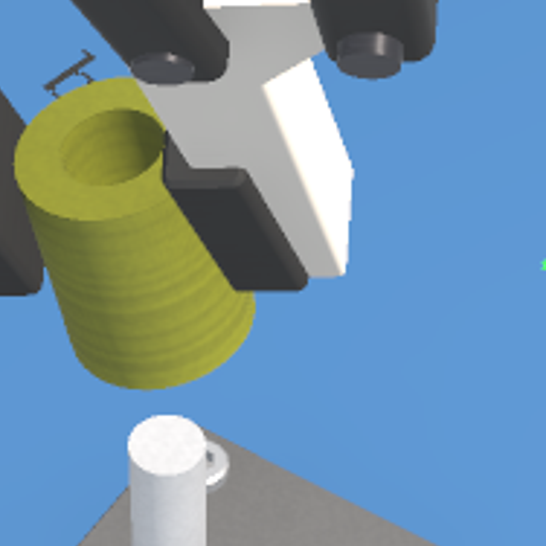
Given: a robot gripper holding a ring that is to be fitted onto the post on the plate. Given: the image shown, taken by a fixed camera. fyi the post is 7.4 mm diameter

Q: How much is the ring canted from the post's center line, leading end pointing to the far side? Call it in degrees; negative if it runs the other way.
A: -2

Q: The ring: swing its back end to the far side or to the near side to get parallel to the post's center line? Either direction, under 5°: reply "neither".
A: neither

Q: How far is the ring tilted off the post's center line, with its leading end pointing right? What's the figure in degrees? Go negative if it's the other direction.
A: +10

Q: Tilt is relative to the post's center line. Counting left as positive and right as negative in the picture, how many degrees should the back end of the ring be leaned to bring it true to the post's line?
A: -10°

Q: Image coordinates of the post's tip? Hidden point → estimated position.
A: (166, 444)

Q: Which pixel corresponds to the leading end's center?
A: (162, 320)

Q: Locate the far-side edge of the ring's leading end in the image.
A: (161, 252)

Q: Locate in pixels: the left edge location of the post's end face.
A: (128, 445)

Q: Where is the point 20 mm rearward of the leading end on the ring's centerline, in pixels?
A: (116, 162)

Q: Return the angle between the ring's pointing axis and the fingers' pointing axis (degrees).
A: 23°

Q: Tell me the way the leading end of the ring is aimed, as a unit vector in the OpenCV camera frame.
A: [0.20, 0.57, 0.80]

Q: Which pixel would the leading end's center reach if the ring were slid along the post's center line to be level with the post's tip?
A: (166, 444)

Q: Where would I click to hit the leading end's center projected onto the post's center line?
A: (163, 320)

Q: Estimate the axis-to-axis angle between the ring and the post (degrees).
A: 11°
